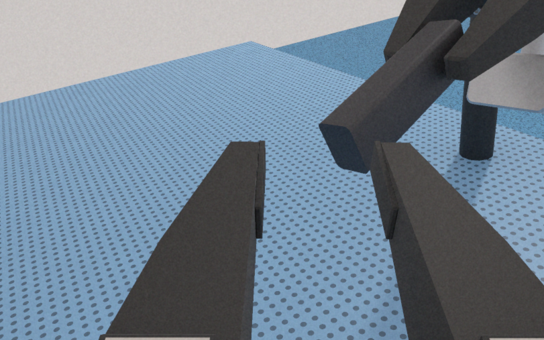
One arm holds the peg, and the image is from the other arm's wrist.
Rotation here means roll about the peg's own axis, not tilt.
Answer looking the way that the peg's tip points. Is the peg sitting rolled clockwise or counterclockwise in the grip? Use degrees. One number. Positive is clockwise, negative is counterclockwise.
9

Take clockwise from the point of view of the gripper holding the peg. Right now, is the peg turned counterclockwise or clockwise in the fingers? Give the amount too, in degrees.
Clockwise, 9°

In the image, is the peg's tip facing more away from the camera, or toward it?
Toward
